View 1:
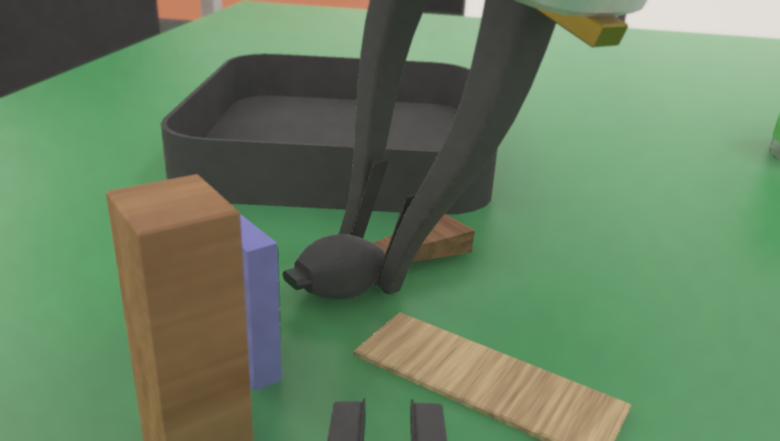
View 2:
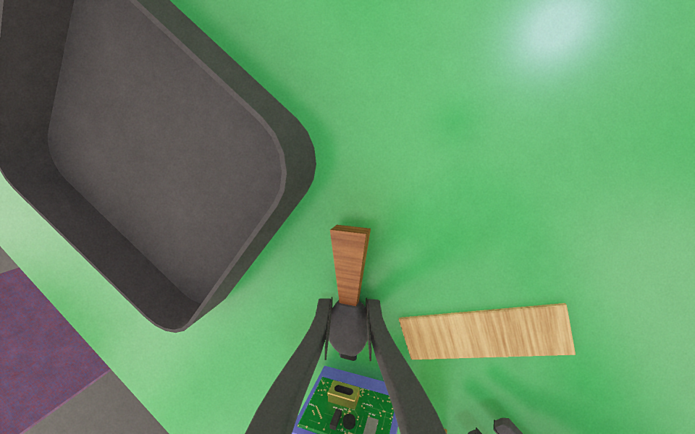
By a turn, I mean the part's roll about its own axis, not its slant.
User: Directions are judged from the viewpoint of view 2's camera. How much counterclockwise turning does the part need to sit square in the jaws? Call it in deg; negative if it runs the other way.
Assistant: 17.6
